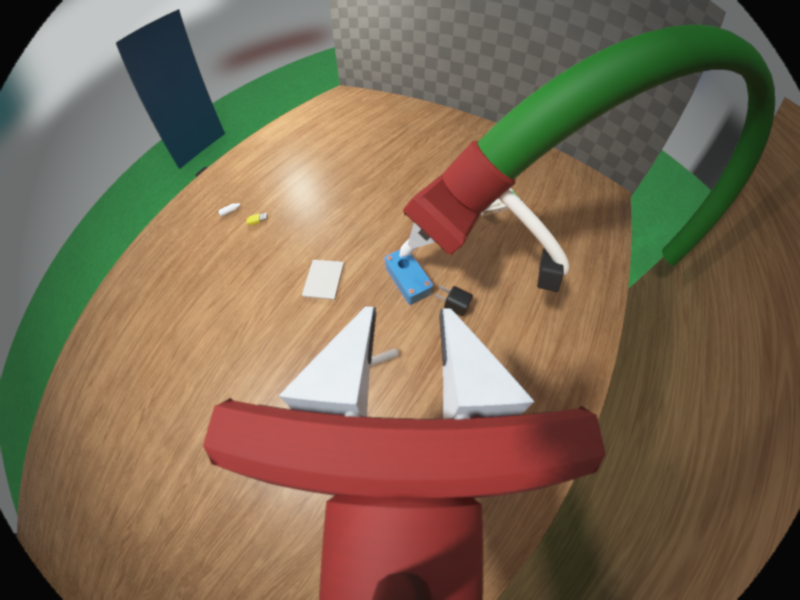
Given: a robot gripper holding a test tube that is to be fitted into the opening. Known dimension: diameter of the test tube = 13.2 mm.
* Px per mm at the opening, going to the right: 0.8
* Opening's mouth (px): (403, 263)
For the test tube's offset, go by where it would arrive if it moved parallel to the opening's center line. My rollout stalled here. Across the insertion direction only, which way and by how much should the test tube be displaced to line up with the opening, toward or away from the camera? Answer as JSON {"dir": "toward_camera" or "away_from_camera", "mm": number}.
{"dir": "toward_camera", "mm": 2.4}
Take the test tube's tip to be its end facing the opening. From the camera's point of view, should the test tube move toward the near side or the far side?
Toward the near side.
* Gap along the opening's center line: 12.7 mm
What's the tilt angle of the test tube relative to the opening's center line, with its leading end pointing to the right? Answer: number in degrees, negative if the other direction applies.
-32
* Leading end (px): (400, 255)
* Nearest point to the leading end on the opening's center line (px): (403, 257)
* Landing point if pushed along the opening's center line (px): (400, 262)
